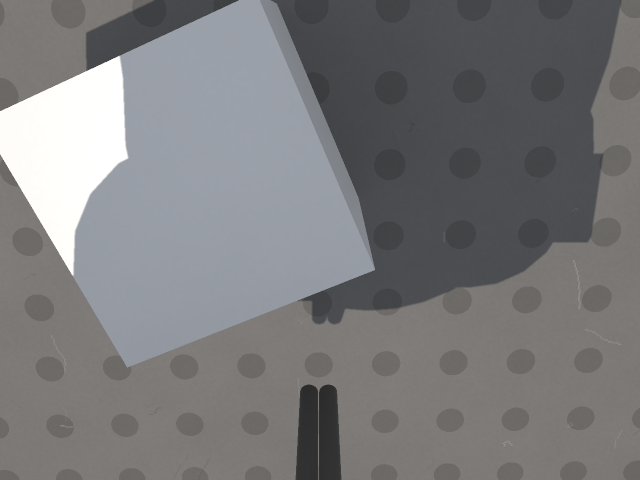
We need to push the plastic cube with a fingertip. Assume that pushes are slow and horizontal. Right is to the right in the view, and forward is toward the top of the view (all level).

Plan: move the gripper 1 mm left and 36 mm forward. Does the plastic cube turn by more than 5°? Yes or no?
Yes

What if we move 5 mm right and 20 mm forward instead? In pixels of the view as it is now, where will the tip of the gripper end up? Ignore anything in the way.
(347, 308)

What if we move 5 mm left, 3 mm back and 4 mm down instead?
(294, 409)

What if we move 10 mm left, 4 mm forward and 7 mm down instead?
(270, 369)

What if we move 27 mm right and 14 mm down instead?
(445, 368)

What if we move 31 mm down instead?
(317, 331)

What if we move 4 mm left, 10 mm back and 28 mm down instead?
(303, 374)
